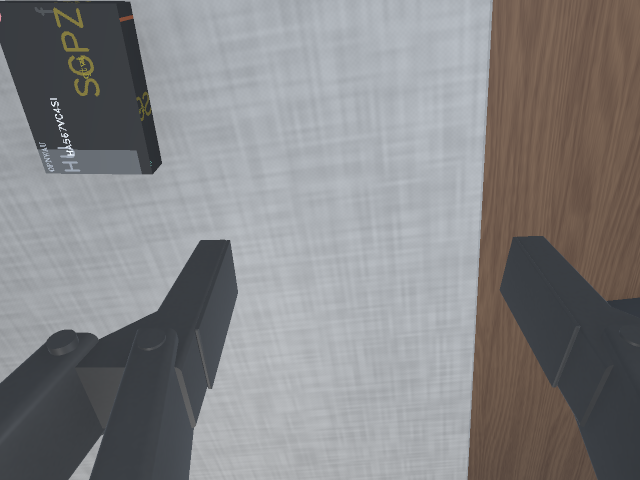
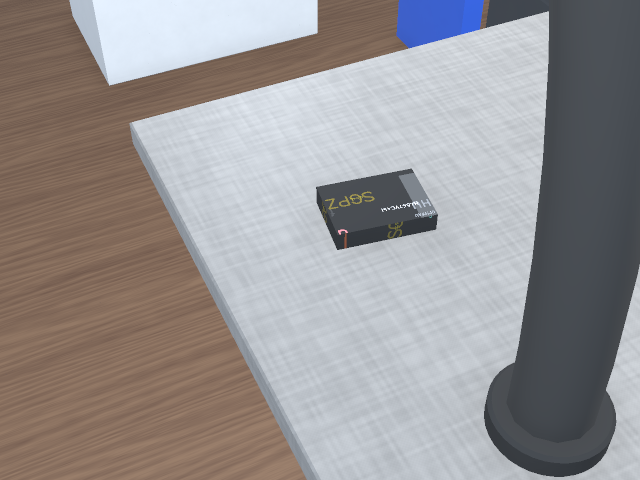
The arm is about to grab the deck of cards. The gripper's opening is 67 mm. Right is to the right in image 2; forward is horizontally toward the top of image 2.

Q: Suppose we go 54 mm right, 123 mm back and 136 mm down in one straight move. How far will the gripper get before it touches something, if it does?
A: All the way
